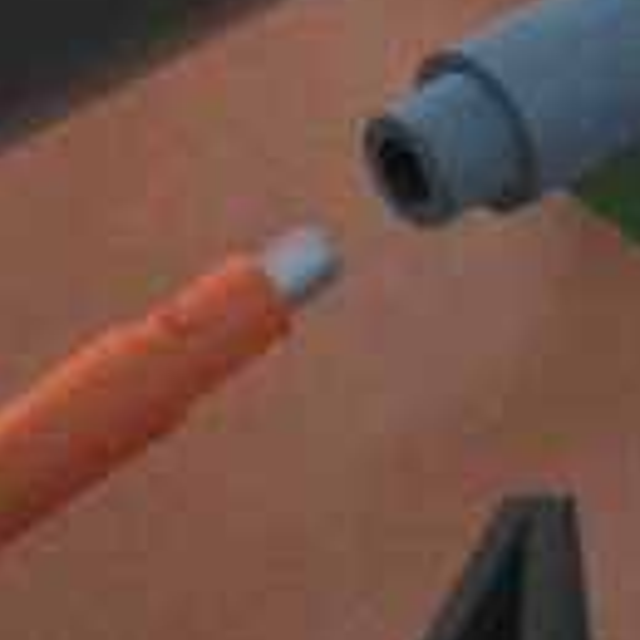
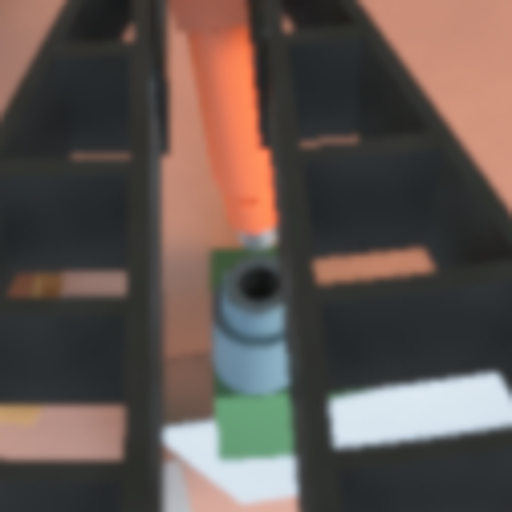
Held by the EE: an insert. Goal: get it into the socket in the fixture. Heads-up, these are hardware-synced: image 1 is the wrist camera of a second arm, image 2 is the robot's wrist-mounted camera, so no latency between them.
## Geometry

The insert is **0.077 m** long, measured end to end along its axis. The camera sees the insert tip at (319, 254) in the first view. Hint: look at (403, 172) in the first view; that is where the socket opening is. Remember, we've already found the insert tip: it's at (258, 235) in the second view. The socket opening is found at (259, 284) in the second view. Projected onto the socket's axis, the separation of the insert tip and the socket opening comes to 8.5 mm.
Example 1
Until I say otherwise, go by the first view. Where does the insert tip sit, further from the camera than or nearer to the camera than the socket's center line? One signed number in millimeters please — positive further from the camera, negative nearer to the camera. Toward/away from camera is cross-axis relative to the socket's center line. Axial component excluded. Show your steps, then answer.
The first view: tip at (319, 254), socket at (403, 172)
The second view: tip at (258, 235), socket at (259, 284)
Let g be the gap along the axis, d the offset away from the first view's camera, and s the offset downward in the first view
s ≈ 2.3 mm
In the first view it looks 8.7 mm out along the axis: 0.86 g + 0.51 d = 8.7
In the second view it looks -0.2 mm across the axis (right is positive): 0.59 d - 0.8 s = -0.2
Solving: g = 8.5 mm, d = 2.8 mm
Answer: 2.8
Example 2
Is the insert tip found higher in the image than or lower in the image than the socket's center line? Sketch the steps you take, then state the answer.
Tip at (319, 254), socket at (403, 172)
Gap along the axis ≈ 8.5 mm
Pushed straight in, it lands at (402, 207)
Its miss has a component of 29.6 px toward the bottom of the picture
Scale that way ≈ 12.63 px/mm
Offset = 29.6 / 12.63 = 2.3 mm
Answer: Lower
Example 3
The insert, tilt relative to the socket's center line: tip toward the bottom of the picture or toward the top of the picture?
Up
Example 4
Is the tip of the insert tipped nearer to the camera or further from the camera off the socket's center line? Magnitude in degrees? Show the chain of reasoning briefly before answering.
Tip at (319, 254)
20 mm back along its center line: (119, 396)
If it were straight, that would be at (101, 378)
The difference has a component of 5.0 px nearer to the camera
At about 5.09 px/mm, that's 5.0 / 5.09 = 1.0 mm
Its back end leans asin(1.0 / 20) = 3° that way, so its tip points further from the camera
Answer: 3° further
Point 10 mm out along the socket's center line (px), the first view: (303, 227)
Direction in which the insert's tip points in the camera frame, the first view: [0.64, -0.46, 0.61]
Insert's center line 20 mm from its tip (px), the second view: (242, 158)
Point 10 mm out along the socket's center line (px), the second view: (259, 251)
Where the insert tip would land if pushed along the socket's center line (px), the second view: (257, 262)
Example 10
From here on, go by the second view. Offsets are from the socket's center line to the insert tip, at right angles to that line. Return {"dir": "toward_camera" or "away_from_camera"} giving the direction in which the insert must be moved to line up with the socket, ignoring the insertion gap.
{"dir": "toward_camera"}
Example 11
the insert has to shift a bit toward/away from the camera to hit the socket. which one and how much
toward, 3.6 mm
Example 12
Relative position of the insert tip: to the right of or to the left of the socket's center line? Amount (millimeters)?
0.2 mm left
